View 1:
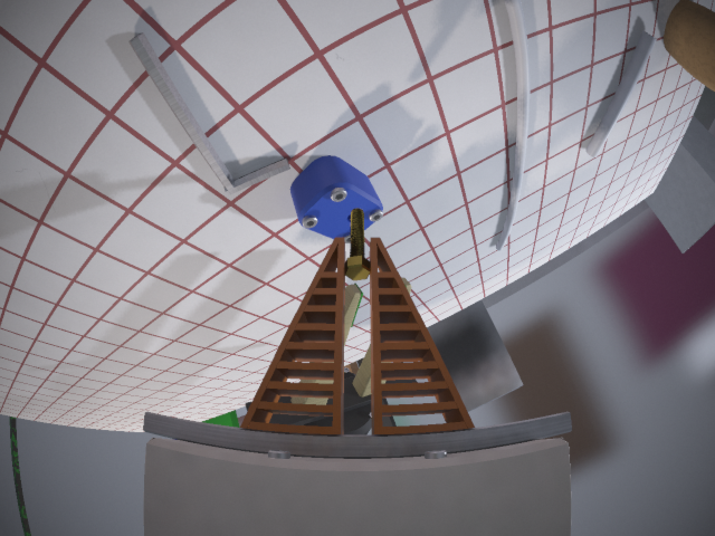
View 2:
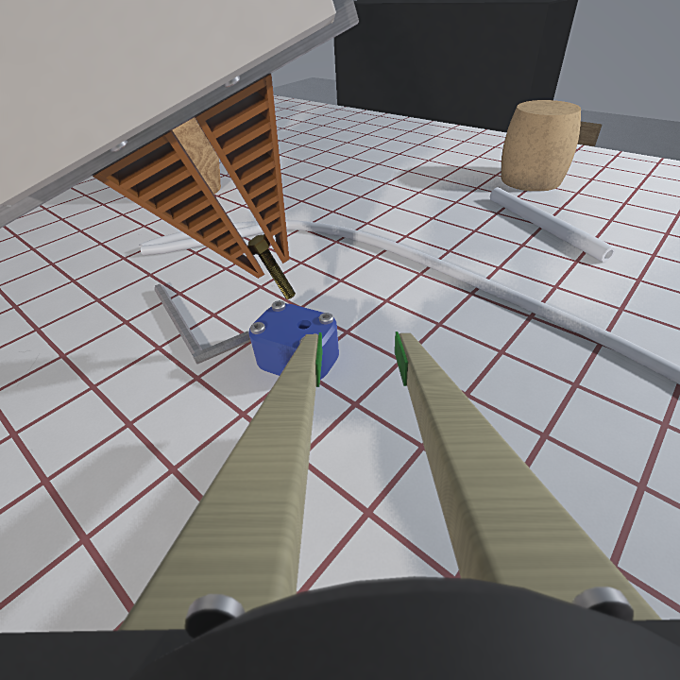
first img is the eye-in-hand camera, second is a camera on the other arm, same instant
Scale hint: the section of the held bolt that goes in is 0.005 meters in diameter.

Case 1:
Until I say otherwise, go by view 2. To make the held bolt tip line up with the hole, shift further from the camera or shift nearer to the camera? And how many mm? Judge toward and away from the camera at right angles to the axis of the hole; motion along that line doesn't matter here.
11.1 mm nearer
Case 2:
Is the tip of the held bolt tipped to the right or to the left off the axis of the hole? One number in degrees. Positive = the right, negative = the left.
19.9
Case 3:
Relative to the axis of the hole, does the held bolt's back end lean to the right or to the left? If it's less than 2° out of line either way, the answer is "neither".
left
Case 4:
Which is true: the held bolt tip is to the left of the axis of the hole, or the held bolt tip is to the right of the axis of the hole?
left
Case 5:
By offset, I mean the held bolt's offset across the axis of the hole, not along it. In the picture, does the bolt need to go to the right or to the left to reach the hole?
It needs to go to the right.
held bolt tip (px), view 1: (357, 212)
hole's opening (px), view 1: (353, 217)
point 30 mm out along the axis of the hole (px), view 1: (380, 278)
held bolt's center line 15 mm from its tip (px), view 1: (357, 242)
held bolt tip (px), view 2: (290, 295)
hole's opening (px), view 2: (304, 324)
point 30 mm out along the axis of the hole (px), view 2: (294, 261)
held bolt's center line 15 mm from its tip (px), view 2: (273, 267)
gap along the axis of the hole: 7.5 mm
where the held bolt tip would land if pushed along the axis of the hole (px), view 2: (292, 309)
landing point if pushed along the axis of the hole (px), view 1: (351, 198)
